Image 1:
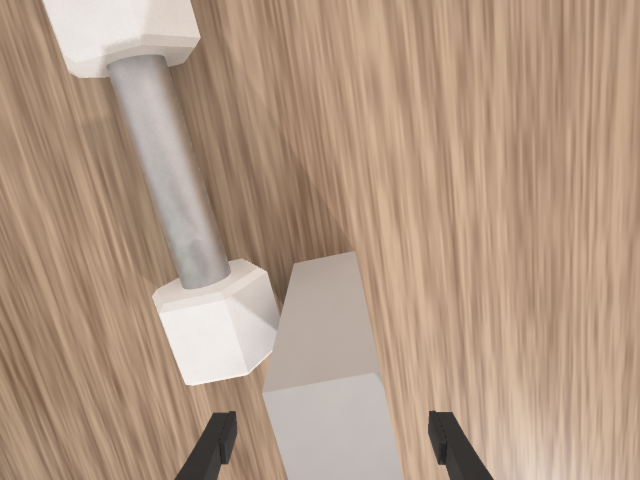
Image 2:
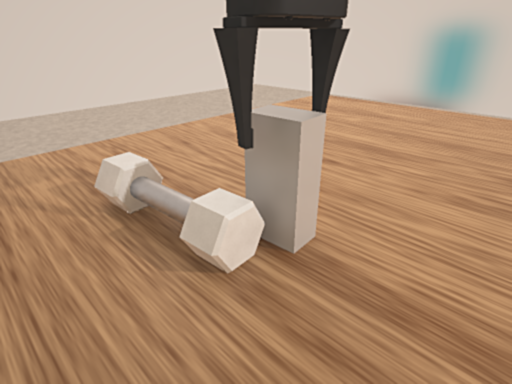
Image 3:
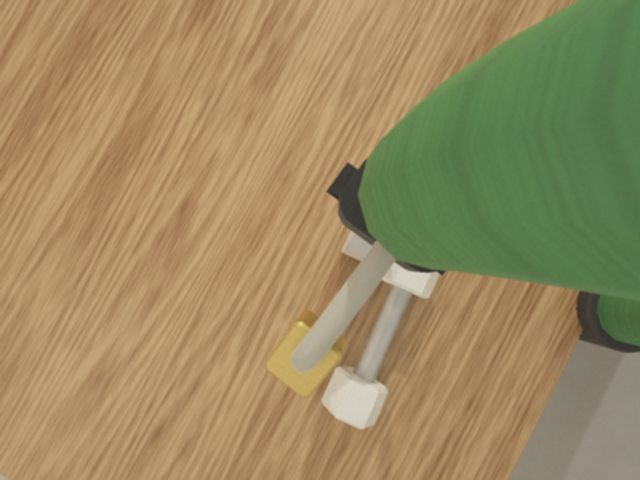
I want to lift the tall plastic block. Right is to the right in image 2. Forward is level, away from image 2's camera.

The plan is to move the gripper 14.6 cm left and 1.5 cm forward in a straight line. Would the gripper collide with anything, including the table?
Yes
